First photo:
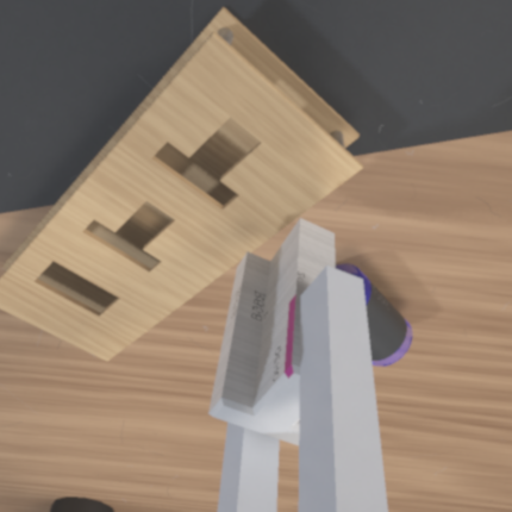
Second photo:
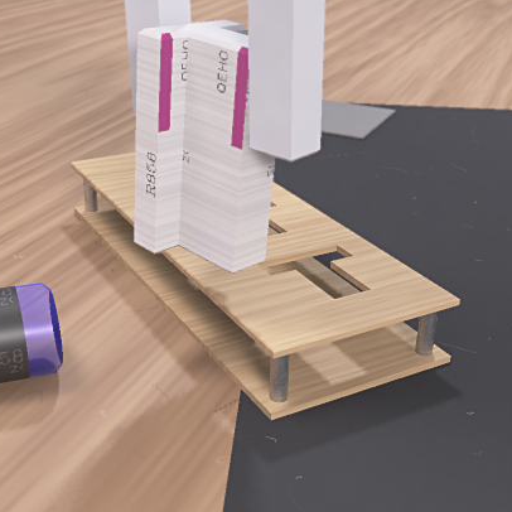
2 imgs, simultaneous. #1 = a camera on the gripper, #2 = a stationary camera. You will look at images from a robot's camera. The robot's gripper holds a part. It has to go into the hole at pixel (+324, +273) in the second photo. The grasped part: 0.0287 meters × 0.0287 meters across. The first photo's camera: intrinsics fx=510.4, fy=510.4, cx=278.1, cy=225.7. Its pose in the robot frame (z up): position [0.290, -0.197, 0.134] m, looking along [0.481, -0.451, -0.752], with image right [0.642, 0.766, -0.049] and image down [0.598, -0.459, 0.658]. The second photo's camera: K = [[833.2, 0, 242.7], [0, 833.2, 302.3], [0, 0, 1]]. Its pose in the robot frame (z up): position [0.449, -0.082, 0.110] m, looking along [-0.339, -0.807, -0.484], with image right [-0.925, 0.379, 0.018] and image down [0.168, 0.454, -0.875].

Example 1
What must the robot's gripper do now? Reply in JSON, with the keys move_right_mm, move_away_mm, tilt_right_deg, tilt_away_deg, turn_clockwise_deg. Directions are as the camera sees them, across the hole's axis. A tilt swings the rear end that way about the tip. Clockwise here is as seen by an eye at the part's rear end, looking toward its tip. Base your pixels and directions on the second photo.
{"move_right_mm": 32.0, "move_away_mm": 18.2, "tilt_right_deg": -3, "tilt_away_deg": 0, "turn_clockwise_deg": 17}
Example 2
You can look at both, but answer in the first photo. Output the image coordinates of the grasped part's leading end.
[295, 253]
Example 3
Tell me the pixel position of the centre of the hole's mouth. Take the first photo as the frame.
[216, 158]
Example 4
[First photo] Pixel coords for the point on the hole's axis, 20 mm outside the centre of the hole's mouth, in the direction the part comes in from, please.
[206, 198]
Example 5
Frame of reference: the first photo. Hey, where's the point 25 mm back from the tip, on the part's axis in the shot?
[291, 311]
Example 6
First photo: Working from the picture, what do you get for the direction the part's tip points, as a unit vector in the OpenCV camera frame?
[0.07, -0.61, 0.79]
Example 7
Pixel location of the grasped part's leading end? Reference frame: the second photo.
[210, 250]
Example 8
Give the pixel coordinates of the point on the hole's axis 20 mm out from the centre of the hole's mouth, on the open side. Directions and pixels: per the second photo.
[328, 209]
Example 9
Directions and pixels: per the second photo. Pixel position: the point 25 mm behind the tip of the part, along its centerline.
[216, 161]
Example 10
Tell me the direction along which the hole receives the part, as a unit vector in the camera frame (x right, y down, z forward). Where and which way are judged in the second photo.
[-0.02, 0.88, 0.48]
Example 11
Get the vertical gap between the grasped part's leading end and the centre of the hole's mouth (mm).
14.6
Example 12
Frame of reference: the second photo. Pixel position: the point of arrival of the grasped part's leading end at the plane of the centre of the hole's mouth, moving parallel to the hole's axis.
[210, 298]
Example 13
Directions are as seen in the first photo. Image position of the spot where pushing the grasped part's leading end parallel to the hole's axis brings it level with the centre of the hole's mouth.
[296, 224]
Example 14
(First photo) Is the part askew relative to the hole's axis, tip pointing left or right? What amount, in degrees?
1° right
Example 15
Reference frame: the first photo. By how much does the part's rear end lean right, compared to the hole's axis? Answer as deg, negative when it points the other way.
-1
